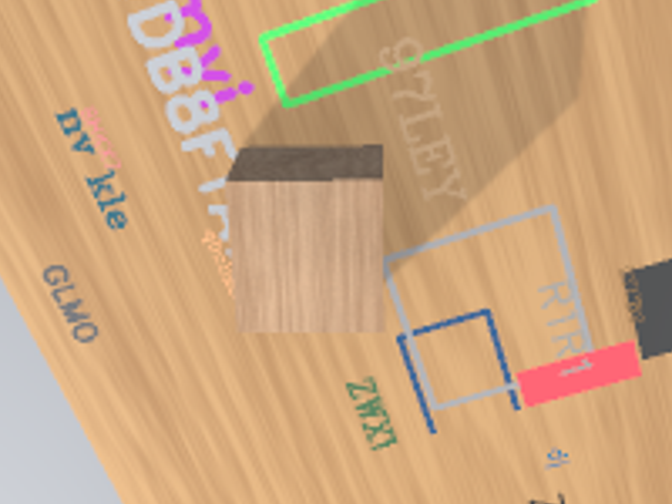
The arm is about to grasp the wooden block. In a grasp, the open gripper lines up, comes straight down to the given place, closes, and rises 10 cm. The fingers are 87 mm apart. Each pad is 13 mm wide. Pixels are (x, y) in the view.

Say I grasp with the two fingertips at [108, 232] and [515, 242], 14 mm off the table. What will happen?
It's held firmly, and lifts cleanly.
